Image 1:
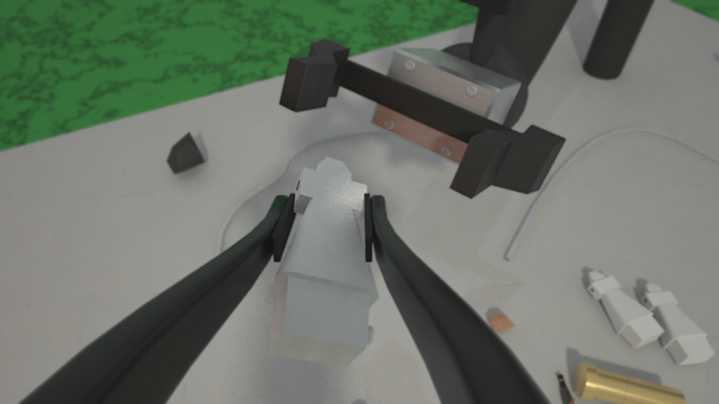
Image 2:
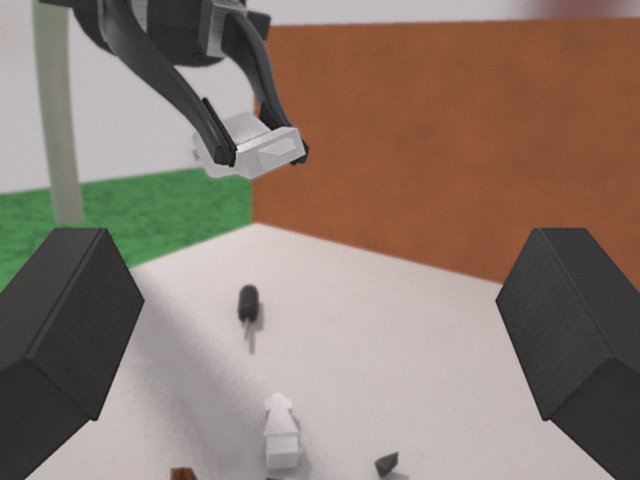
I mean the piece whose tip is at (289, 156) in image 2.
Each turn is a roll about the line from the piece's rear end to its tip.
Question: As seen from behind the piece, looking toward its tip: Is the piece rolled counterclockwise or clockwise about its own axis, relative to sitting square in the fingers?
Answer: Clockwise
